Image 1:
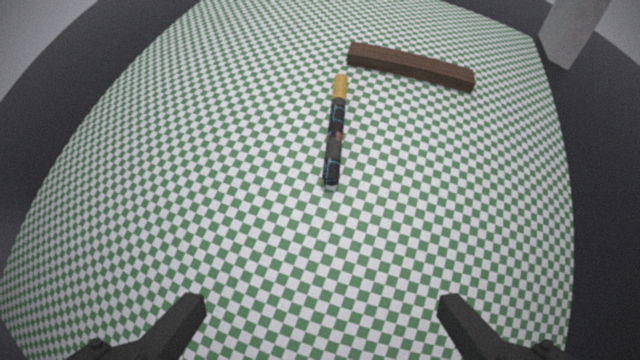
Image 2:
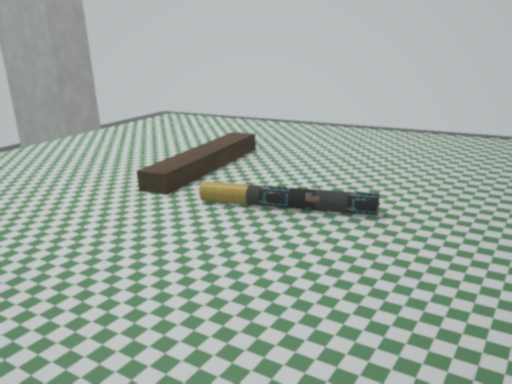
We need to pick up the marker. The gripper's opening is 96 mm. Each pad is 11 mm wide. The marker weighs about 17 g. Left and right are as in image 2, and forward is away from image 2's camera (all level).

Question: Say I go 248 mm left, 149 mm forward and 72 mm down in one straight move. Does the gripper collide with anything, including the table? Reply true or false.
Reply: false
